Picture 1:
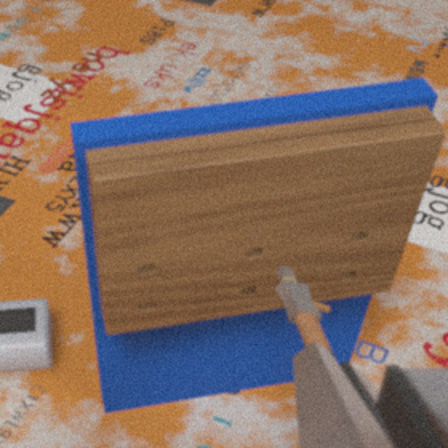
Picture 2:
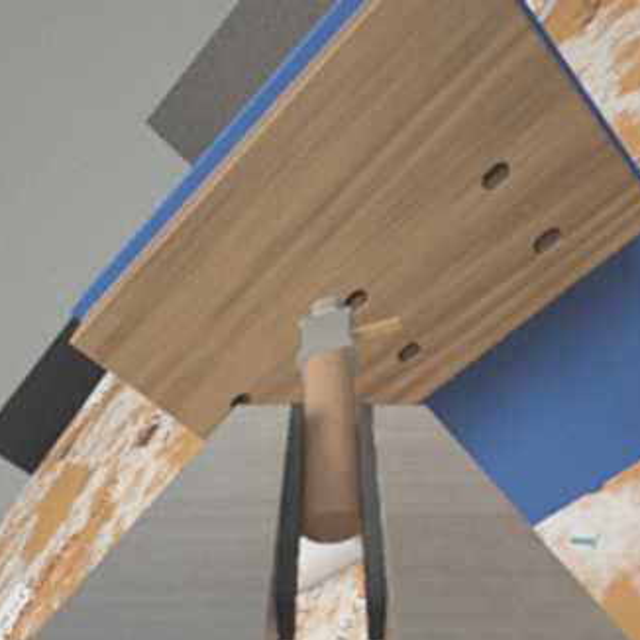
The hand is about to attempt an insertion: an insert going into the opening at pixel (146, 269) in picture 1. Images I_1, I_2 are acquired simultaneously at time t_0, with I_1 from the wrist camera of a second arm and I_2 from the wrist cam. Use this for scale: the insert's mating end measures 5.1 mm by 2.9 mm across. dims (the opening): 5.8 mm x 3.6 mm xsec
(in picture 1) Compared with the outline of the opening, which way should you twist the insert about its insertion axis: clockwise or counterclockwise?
Twist it counterclockwise.
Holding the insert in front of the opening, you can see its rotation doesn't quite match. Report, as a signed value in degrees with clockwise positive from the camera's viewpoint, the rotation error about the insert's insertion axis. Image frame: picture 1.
+29 degrees
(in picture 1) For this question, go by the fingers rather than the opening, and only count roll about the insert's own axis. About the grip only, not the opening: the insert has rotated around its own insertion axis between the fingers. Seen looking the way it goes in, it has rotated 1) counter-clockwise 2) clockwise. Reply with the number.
1
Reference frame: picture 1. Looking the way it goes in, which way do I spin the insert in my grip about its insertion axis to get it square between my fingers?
Clockwise
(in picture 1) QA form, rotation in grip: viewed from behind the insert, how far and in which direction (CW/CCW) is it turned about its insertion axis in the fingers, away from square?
16° CCW
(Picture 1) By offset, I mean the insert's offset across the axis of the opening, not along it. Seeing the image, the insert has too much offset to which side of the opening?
The right
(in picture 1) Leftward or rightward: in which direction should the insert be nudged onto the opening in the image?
Leftward
